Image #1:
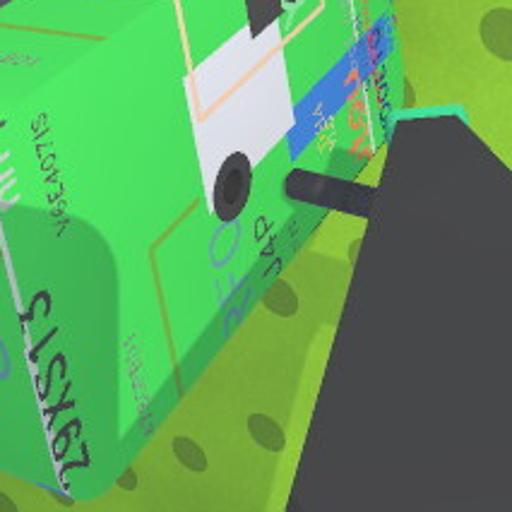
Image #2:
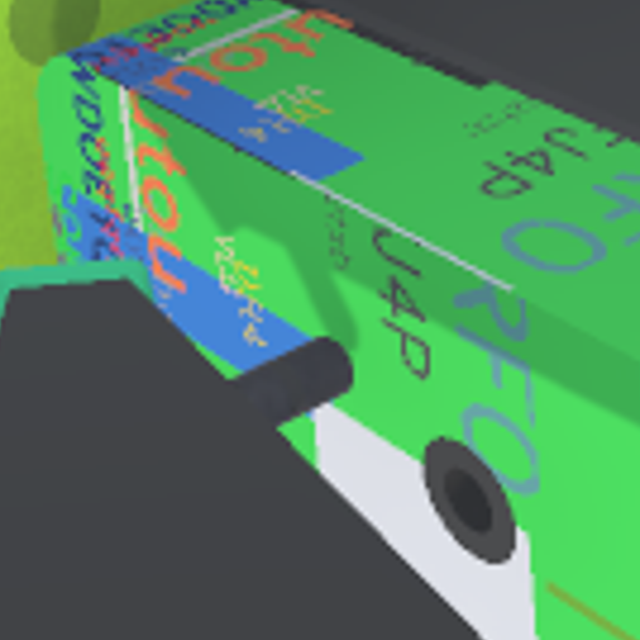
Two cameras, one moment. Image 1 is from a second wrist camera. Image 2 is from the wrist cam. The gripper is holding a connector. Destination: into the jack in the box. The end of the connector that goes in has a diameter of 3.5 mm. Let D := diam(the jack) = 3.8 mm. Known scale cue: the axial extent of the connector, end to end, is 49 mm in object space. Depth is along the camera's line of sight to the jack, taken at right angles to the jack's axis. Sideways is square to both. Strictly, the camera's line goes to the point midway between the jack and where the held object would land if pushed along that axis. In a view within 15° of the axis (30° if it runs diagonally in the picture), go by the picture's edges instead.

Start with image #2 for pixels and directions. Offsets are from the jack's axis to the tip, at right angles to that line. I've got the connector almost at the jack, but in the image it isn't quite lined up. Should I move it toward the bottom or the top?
bottom
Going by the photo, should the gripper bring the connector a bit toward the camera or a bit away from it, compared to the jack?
A bit toward the camera, 3.0 mm.
